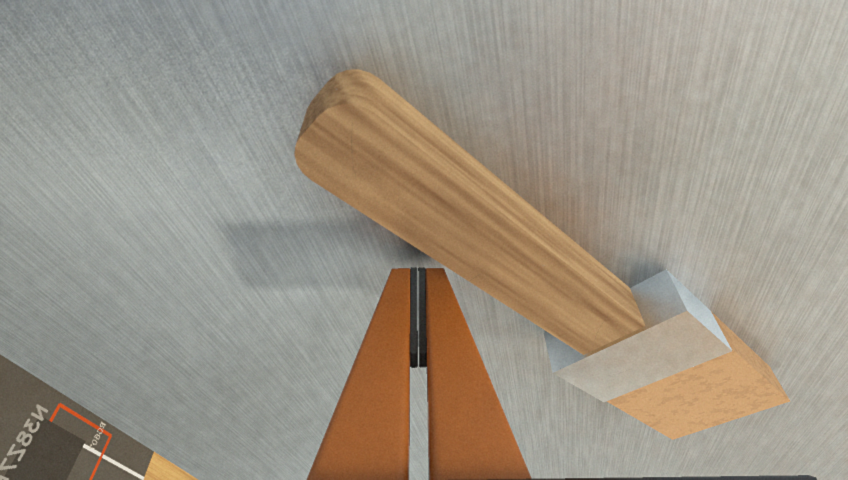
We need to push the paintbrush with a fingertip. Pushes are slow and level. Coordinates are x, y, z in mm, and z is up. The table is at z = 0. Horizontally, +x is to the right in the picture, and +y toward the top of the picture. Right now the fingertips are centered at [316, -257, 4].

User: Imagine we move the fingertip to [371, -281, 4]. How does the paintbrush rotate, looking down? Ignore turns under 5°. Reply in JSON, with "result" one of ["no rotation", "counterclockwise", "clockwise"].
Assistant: {"result": "no rotation"}

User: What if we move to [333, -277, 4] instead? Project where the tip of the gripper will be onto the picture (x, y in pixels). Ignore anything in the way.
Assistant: [482, 323]
